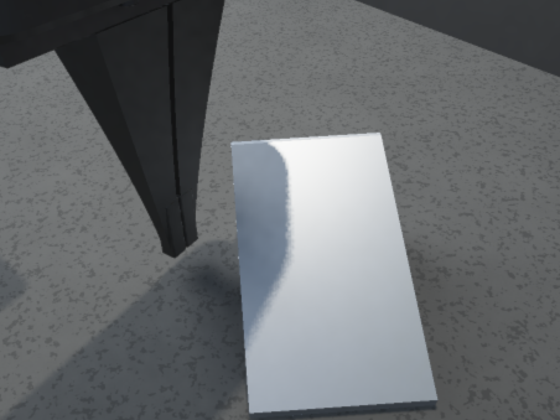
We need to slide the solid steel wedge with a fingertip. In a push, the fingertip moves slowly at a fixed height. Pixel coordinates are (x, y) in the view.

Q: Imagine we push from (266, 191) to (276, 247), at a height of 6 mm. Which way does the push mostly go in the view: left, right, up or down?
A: down

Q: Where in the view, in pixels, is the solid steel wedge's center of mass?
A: (314, 249)

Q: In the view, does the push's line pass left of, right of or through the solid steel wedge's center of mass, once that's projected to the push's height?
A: Left of it

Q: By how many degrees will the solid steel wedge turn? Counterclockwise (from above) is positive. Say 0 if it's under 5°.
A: 24
